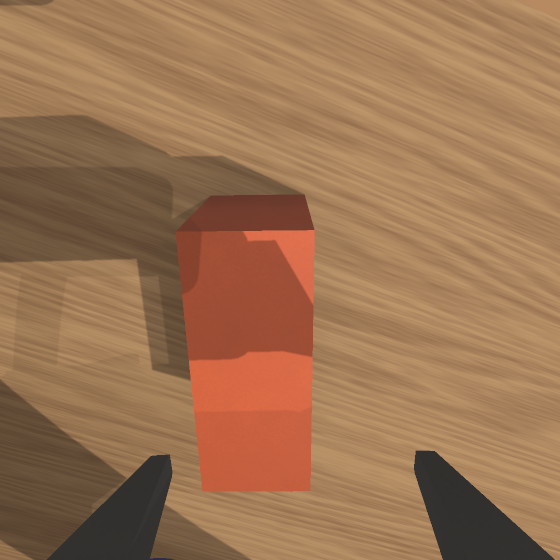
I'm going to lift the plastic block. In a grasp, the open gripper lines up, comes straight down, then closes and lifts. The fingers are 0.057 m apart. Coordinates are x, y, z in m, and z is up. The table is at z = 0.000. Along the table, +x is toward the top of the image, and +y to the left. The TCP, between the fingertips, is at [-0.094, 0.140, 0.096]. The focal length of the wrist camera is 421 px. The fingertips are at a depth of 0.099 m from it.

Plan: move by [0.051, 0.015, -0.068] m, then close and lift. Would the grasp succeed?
Yes.
